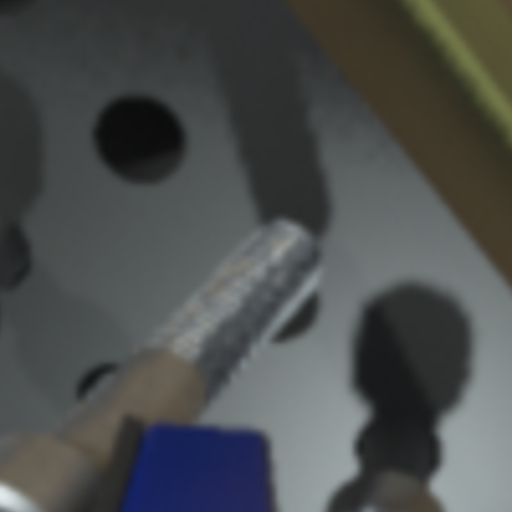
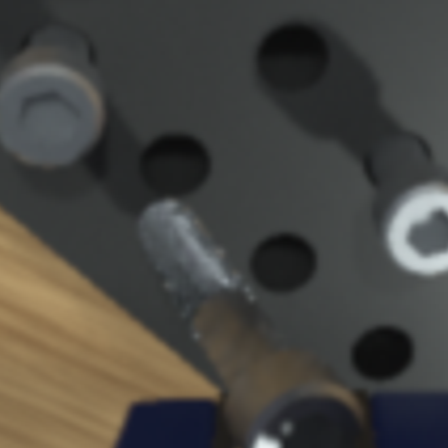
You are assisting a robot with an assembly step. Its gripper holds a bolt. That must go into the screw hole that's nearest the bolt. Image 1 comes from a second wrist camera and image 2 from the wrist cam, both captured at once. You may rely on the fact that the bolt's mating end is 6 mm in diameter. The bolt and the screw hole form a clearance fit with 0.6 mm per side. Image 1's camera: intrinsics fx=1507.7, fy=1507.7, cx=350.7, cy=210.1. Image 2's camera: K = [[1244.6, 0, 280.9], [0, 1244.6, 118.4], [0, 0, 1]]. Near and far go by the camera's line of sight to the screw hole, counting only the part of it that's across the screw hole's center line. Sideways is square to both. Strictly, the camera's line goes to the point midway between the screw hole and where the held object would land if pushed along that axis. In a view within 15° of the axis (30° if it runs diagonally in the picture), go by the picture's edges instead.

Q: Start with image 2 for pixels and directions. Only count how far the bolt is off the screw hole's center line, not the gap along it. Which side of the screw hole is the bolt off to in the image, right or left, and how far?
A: Left, 1.4 mm

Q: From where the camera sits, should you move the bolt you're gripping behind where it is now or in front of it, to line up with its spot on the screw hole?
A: In front

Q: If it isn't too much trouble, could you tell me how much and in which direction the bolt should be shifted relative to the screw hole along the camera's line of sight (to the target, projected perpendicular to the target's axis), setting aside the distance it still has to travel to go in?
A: 5.3 mm toward the camera

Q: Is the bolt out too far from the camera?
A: Yes

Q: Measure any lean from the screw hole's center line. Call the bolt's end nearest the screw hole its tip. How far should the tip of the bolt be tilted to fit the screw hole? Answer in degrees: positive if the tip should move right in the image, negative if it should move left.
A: +13.5°

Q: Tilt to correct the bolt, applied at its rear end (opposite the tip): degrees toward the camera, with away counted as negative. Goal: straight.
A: -1.7°

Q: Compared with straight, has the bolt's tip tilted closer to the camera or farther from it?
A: Farther from the camera.
